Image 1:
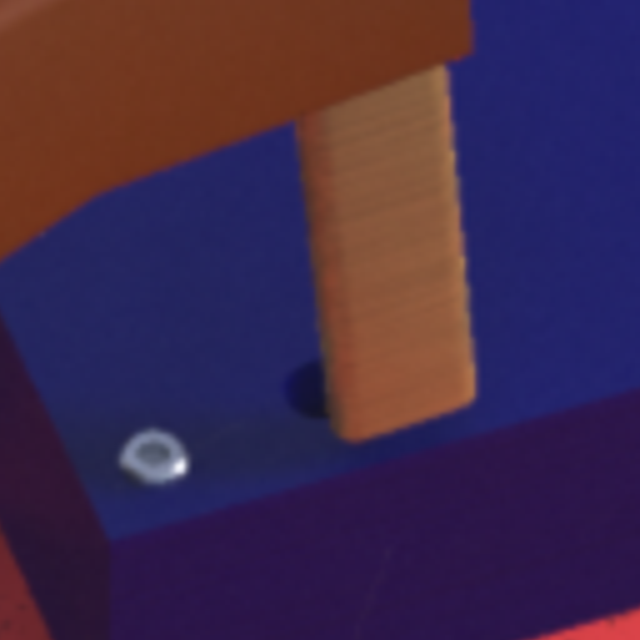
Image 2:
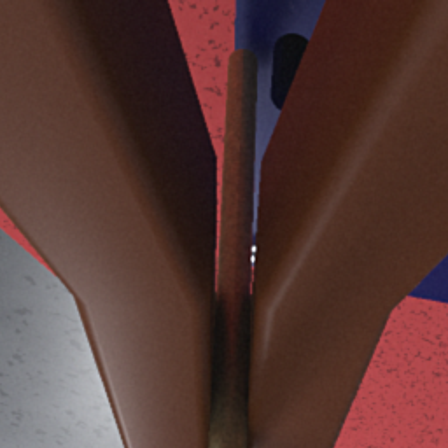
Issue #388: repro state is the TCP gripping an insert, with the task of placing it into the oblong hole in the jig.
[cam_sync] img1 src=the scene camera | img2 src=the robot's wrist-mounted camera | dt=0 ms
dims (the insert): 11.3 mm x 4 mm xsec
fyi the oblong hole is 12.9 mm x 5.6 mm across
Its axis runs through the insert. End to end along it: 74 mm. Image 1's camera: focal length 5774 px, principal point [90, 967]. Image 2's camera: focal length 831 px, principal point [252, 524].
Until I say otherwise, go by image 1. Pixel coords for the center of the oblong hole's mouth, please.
[365, 377]
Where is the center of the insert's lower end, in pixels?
[403, 407]
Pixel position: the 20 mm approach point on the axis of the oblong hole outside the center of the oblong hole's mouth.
[374, 190]
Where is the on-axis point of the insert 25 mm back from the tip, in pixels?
[374, 137]
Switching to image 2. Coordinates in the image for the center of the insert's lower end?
[242, 86]
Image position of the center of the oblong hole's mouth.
[291, 75]
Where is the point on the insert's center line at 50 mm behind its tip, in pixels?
[229, 397]
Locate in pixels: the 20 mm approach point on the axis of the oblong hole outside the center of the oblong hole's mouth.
[264, 188]
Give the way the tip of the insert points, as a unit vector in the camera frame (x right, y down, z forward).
[0.02, -0.92, 0.40]
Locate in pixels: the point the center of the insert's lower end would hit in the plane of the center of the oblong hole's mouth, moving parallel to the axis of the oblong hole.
[246, 69]
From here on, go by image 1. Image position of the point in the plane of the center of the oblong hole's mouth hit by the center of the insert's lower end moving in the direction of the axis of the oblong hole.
[401, 436]
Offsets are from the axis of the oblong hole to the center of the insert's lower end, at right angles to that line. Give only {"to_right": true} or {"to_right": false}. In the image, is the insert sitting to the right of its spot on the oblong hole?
{"to_right": true}
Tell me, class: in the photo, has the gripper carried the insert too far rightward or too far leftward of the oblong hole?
It has carried it too far rightward.
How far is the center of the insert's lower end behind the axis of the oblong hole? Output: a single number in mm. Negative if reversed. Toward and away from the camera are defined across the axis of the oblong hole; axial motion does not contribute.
-5.6
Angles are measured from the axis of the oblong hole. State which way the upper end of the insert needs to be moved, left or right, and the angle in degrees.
Right, 7 degrees
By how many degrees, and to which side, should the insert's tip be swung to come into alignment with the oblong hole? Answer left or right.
7 degrees, left
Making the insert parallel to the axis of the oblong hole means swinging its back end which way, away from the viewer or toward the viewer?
Toward
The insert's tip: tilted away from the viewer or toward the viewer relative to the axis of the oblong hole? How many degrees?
Toward, 7°
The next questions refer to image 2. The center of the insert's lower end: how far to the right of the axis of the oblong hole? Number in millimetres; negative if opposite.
-6.2
